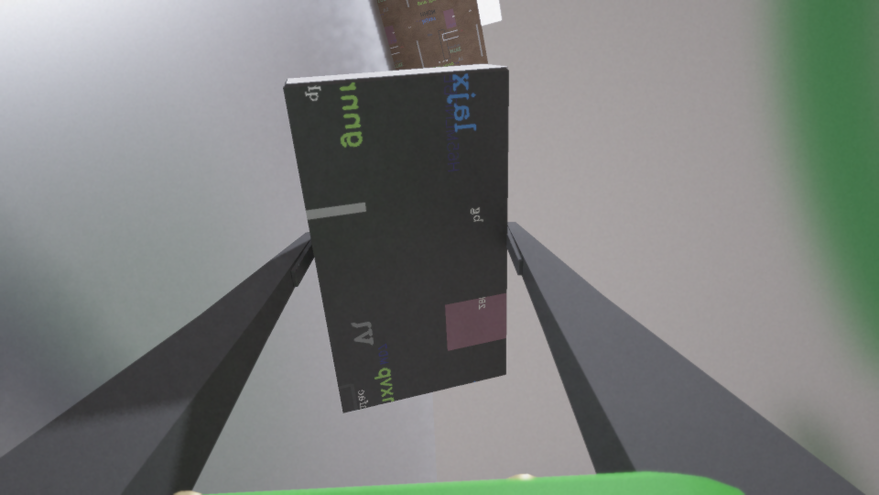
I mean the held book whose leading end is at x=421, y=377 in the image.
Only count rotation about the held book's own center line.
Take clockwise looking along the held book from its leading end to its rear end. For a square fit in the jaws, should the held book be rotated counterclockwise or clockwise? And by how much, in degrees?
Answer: 14° counterclockwise
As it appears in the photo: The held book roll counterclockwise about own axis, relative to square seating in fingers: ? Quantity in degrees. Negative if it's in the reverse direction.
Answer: 14
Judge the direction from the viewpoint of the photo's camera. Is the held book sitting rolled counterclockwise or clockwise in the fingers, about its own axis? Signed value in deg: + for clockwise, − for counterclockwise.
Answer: -14
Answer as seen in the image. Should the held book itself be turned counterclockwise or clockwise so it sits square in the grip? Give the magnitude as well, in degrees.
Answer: 14° clockwise
